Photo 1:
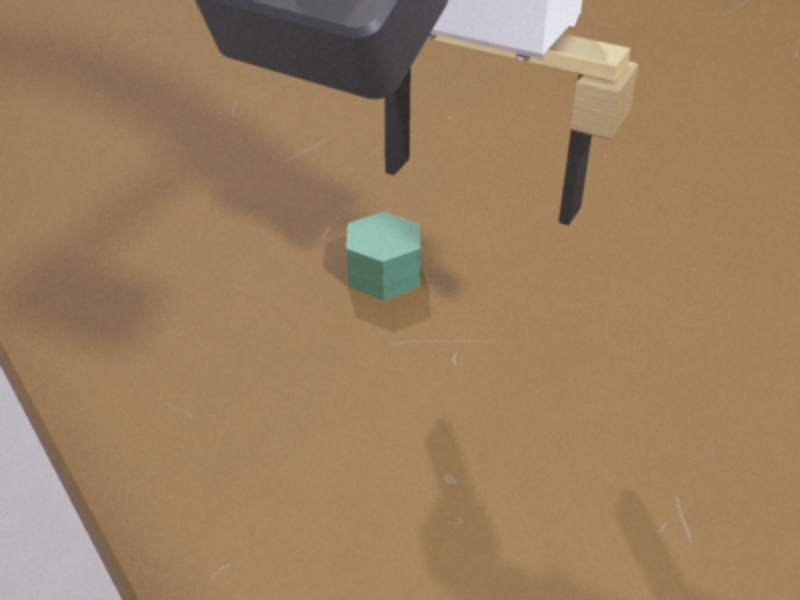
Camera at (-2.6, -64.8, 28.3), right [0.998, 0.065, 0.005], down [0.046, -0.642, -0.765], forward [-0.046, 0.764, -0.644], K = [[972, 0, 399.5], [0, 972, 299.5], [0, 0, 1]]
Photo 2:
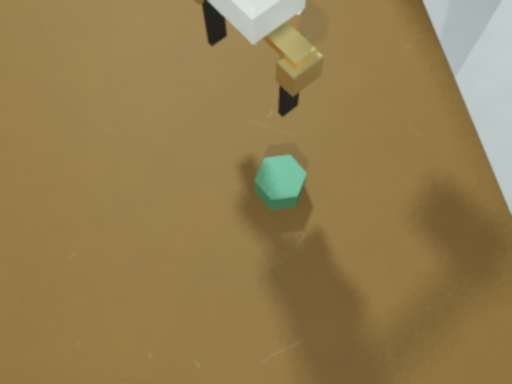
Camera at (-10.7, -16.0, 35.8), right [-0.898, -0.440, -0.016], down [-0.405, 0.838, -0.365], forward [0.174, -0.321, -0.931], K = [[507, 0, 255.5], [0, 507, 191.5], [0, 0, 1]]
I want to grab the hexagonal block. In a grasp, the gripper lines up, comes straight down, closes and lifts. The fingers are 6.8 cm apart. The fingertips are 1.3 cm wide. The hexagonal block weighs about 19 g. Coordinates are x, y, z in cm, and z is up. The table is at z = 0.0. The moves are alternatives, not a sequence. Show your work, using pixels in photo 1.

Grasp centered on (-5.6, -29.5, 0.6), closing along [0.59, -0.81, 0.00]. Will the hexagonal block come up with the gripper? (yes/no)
Open fingertips: (343, 228) and (420, 305)
Their height above the table: 0.6 cm
Way in: clear.
The fingers overlap it by 1.6 cm from their tips.
Width at the pads: 3.3 cm
Once gripped, the pads press on it head-on.
Weight: about 19 g
Center of mass: (383, 255), 0.2 cm horizontally from the middle of where it's gripped
The pads can hold that.
Answer: yes

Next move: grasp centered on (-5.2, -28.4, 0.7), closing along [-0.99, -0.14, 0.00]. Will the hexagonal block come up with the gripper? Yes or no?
Open fingertips: (318, 252) and (462, 246)
Their height above the table: 0.7 cm
Way in: clear.
The fingers overlap it by 1.6 cm from their tips.
Width at the pads: 3.2 cm
Once gripped, the pads press on it head-on.
Weight: about 19 g
Center of mass: (383, 255), 1.0 cm horizontally from the middle of where it's gripped
The pads can hold that.
Answer: Yes

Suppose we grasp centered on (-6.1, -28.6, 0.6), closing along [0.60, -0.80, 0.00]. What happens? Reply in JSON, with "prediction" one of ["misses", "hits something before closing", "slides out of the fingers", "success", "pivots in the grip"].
Open fingertips: (335, 217) and (411, 291)
Their height above the table: 0.6 cm
Way in: clear.
The fingers overlap it by 1.6 cm from their tips.
Width at the pads: 3.2 cm
Once gripped, the pads press on it head-on.
Weight: about 19 g
Center of mass: (383, 255), 0.0 cm horizontally from the middle of where it's gripped
The pads can hold that.
Answer: {"prediction": "success"}
